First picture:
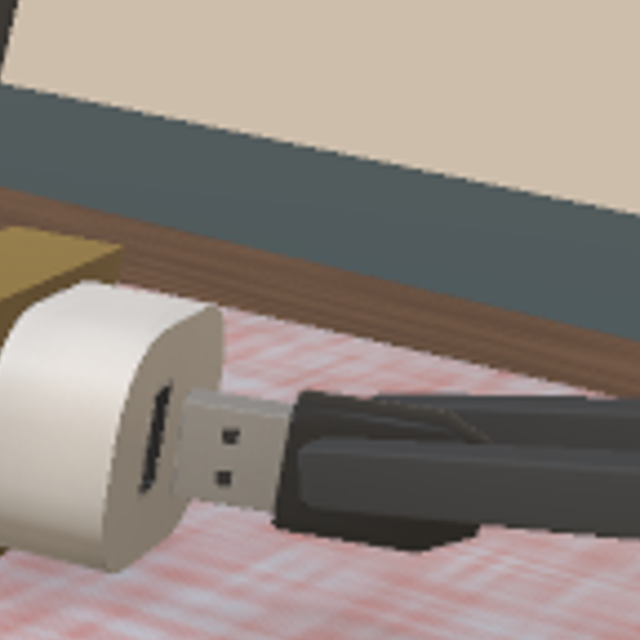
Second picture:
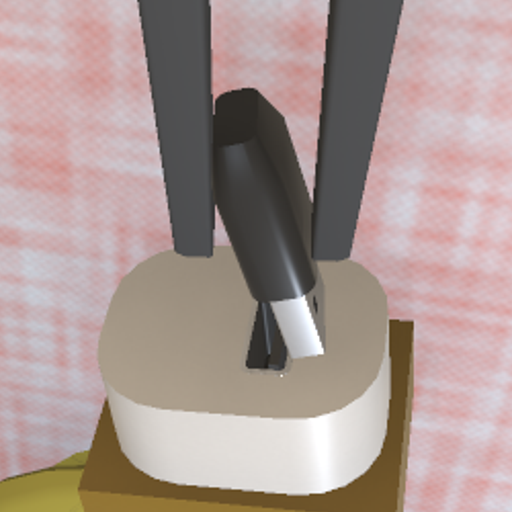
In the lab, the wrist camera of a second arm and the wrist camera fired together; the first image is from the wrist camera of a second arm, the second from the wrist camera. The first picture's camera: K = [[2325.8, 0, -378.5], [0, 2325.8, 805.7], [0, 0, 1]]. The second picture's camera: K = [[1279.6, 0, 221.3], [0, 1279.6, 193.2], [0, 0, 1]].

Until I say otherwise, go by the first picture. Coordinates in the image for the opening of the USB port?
(155, 439)
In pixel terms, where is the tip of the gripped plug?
(180, 442)
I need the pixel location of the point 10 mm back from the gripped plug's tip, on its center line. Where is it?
(267, 456)
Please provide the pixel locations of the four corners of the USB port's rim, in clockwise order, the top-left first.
(156, 391), (171, 382), (153, 485), (138, 495)
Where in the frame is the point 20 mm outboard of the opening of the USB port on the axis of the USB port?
(320, 475)
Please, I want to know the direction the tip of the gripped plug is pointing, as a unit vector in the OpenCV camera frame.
[-0.93, -0.21, 0.30]
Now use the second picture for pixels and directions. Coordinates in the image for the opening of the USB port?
(271, 332)
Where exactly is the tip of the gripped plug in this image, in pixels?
(308, 322)
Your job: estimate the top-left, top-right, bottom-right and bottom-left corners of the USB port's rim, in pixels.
(259, 296), (297, 298), (284, 371), (244, 368)
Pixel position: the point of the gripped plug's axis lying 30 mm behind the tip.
(245, 145)
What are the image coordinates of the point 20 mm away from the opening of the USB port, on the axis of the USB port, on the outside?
(259, 223)
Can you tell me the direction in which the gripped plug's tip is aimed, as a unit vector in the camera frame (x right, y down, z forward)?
[0.28, 0.73, 0.62]
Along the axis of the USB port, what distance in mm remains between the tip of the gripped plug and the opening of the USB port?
5 mm
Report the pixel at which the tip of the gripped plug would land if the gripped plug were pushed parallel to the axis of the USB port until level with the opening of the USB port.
(310, 346)
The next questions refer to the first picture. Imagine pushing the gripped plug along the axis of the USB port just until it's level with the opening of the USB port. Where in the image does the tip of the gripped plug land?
(142, 433)
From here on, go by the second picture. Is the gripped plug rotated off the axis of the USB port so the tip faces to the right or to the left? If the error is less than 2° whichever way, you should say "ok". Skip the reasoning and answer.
right
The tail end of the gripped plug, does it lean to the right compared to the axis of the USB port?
no
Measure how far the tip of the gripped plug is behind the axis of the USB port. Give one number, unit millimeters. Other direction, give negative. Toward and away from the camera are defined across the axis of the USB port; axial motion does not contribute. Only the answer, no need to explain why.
-3
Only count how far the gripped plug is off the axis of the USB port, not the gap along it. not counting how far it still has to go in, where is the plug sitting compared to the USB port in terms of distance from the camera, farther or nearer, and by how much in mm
nearer, 3 mm
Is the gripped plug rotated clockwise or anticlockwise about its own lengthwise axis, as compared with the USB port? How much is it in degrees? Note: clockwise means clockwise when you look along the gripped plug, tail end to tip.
anticlockwise, 8°
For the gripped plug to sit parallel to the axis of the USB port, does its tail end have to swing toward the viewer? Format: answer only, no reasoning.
yes
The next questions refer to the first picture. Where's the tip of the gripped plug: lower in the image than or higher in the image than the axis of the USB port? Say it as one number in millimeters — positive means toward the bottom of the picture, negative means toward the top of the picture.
0
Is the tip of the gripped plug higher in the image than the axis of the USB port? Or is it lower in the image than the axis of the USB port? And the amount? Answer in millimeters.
0 mm
